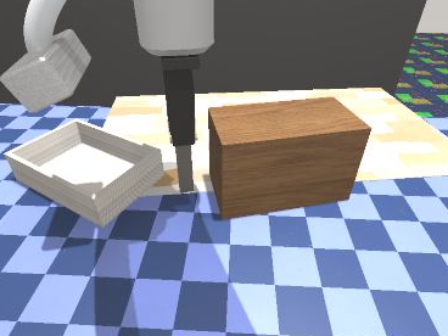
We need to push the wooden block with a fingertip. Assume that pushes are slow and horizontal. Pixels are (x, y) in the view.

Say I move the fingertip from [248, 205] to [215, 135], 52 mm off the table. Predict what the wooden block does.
It slides, and turns clockwise by about 35° (seen from above).
